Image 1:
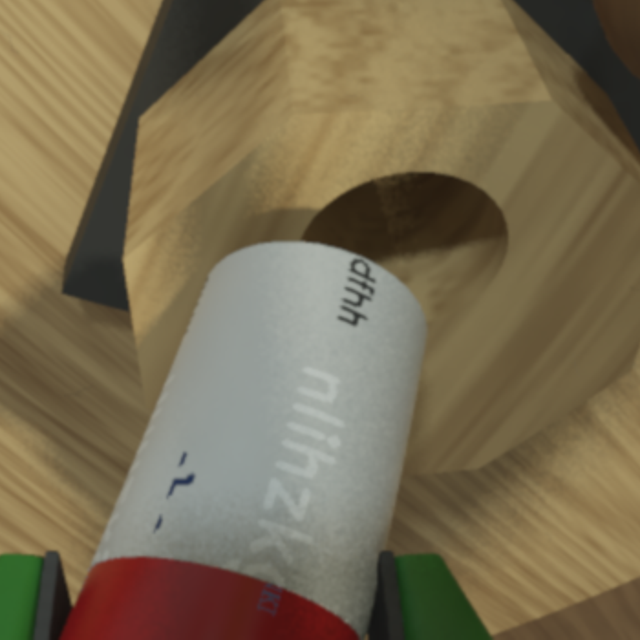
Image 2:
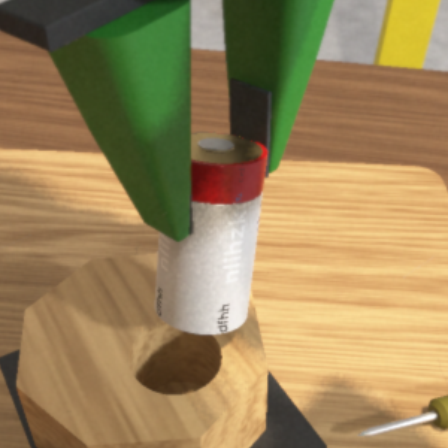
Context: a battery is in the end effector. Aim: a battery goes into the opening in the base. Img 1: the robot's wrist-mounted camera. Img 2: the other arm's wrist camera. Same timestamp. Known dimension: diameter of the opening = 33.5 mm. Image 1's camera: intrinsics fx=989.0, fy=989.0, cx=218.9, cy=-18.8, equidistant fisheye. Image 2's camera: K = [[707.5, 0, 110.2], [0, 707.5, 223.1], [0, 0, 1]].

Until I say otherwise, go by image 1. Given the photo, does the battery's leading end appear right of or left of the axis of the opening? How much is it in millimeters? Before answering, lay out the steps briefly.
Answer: Tip at (313, 318), opening at (403, 256)
Gap along the axis ≈ 12.3 mm
Pushed straight in, it lands at (307, 260)
Its miss has a component of 95.3 px left
Scale that way ≈ 6.5 px/mm
Offset = 95.3 / 6.5 = 14.7 mm
Final answer: Left, 14.7 mm
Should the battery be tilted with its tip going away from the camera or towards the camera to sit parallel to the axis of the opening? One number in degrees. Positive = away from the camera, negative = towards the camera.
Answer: 2
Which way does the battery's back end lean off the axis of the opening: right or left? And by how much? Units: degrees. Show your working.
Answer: Tip at (313, 318)
30 mm back along its center line: (261, 495)
If it were straight, that would be at (330, 489)
The difference has a component of 70.2 px left
At about 8.08 px/mm, that's 70.2 / 8.08 = 8.7 mm
Its back end leans asin(8.7 / 30) = 17° that way, so its tip points right
Final answer: Left, 17°
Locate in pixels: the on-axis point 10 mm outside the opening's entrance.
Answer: (413, 301)
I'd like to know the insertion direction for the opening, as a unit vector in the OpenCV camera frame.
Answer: [0.00, -0.46, 0.89]
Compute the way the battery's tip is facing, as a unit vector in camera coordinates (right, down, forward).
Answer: [0.28, -0.52, 0.81]
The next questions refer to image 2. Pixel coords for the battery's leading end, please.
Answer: (200, 309)
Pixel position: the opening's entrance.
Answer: (175, 356)
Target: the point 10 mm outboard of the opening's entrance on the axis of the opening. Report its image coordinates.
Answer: (173, 338)
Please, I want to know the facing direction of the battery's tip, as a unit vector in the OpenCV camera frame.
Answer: [-0.03, 0.90, 0.43]
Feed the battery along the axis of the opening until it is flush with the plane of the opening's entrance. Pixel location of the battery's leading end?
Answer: (201, 332)
